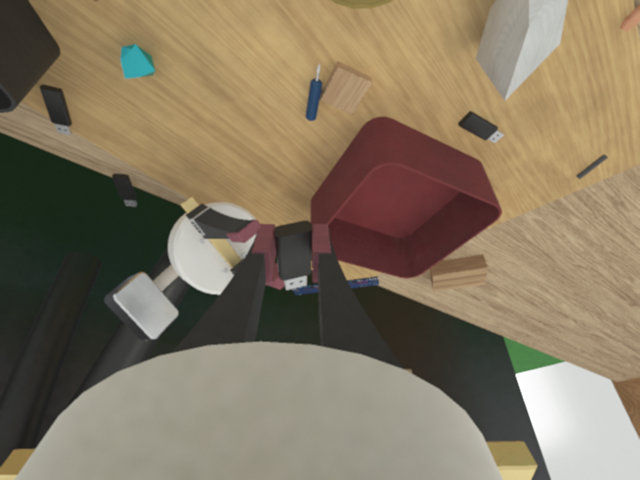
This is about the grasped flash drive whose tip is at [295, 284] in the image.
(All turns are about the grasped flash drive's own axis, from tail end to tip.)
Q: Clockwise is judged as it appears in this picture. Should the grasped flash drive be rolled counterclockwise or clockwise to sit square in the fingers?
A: Clockwise
